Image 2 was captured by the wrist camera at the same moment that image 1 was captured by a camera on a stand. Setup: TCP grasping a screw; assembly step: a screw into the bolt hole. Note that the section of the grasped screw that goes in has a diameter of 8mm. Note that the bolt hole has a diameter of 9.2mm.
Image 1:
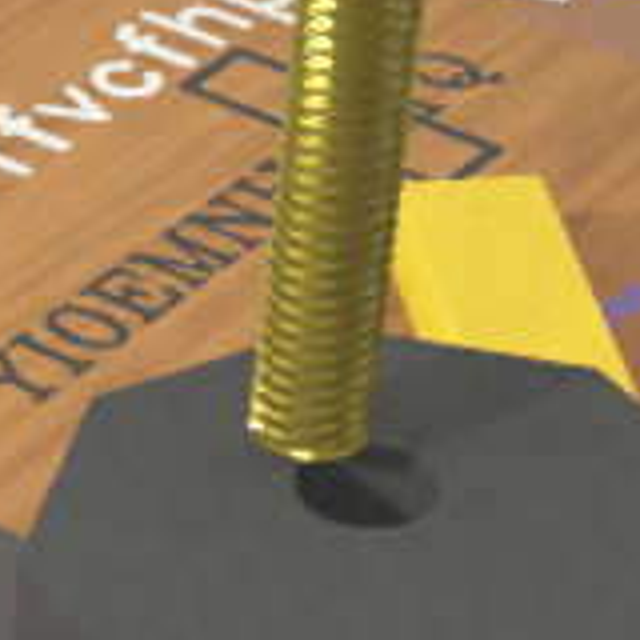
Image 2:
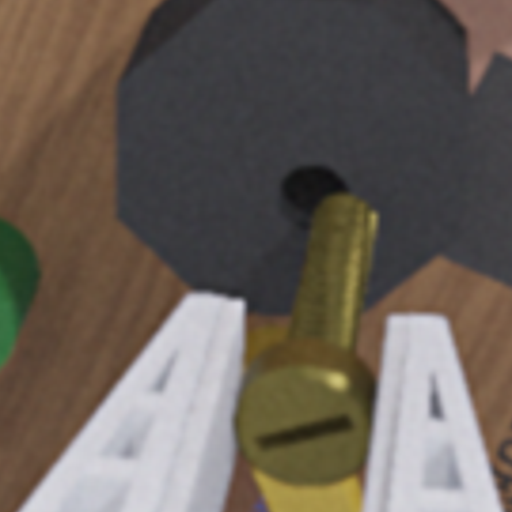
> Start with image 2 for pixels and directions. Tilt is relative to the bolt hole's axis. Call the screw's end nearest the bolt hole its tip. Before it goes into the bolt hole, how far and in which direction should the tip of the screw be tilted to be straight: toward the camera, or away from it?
3° away from the camera
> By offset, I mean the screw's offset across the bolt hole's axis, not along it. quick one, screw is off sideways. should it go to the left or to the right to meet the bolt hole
to the left
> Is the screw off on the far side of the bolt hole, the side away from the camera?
Yes
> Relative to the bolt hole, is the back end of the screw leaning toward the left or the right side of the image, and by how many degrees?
Toward the left side, 2 degrees
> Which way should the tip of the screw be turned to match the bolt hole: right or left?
Left
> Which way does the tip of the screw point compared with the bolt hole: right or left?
Right
